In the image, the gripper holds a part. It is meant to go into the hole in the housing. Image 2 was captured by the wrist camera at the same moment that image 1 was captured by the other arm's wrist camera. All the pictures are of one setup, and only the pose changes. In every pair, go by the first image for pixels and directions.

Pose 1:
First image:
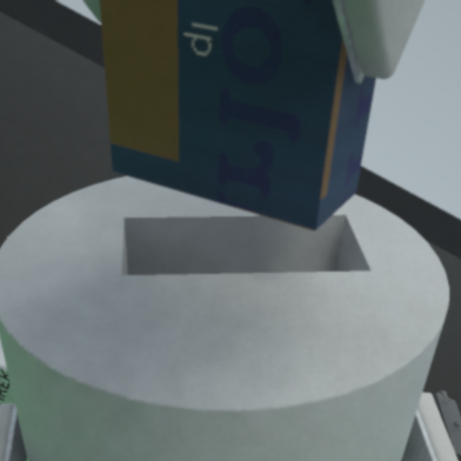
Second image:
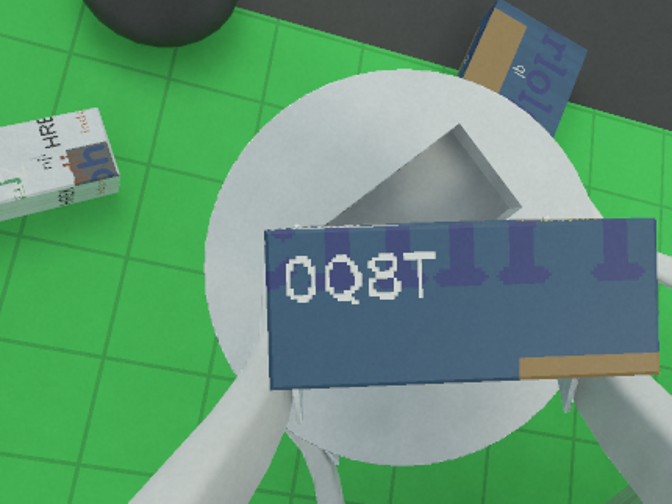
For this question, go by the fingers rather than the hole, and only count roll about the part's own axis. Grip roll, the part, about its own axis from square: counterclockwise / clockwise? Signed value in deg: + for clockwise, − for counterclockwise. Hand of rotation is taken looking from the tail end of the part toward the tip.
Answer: 0
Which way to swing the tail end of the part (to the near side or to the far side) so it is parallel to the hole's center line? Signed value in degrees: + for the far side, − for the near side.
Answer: 0

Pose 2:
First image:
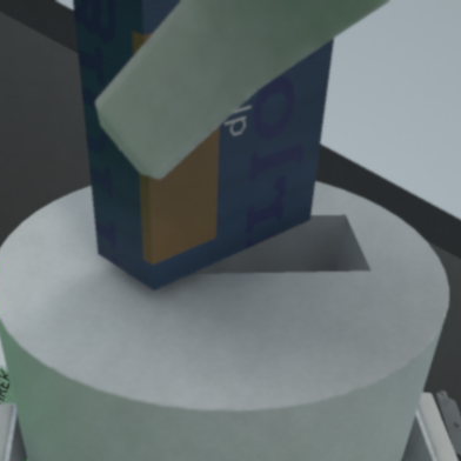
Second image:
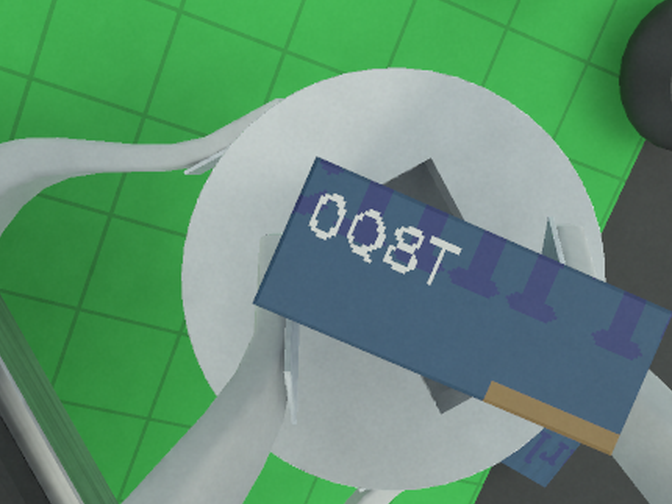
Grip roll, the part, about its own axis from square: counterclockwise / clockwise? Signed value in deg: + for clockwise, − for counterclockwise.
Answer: 25
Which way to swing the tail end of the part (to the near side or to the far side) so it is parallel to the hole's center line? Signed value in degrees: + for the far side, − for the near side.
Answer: 0

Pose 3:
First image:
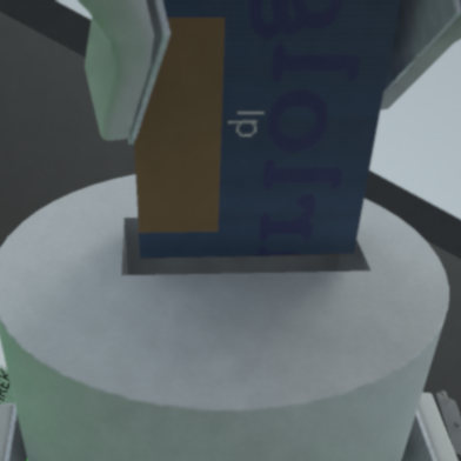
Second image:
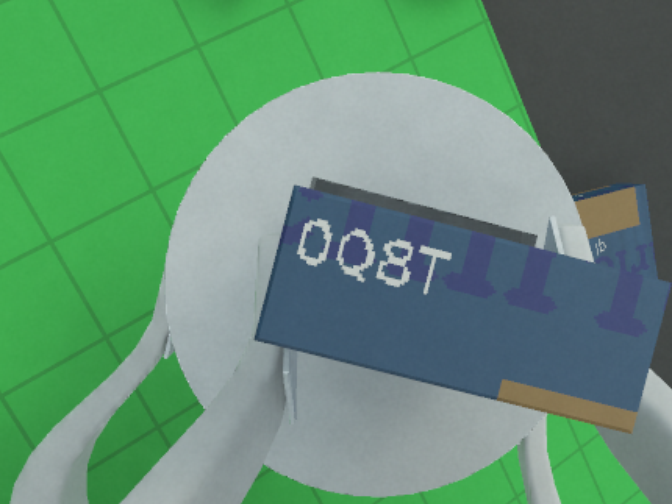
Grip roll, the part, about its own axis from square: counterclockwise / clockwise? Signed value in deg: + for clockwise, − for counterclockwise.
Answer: 16
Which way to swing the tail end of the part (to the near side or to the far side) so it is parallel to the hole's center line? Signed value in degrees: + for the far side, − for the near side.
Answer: 0

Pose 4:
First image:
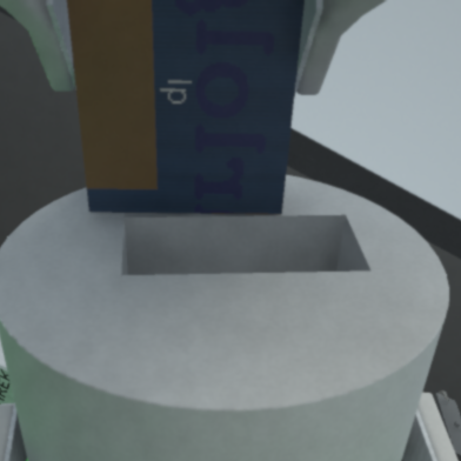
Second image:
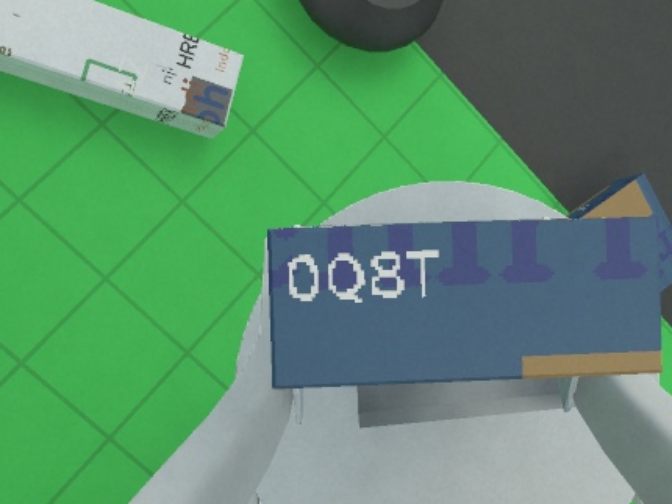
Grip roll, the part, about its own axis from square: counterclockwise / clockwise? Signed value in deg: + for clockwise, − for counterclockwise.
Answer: 0
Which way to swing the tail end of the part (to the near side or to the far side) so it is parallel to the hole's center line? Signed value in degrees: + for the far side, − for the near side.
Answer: 2

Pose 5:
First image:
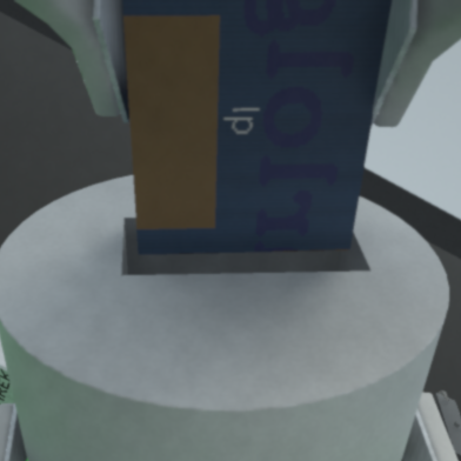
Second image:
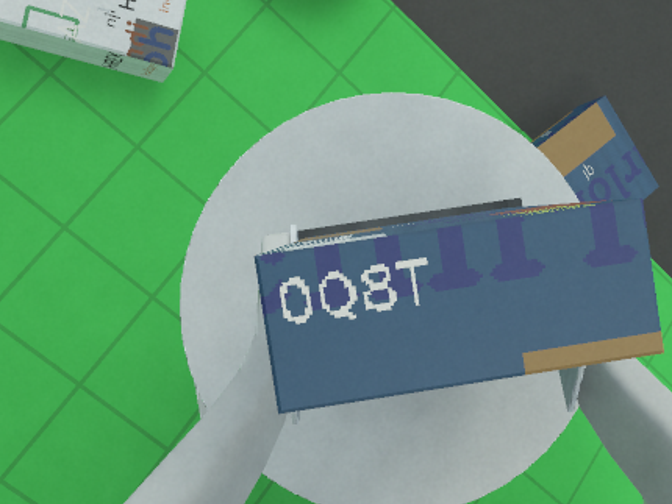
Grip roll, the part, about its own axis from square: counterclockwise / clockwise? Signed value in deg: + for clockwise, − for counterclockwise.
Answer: -7
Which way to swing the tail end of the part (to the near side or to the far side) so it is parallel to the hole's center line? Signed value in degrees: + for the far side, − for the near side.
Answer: 0
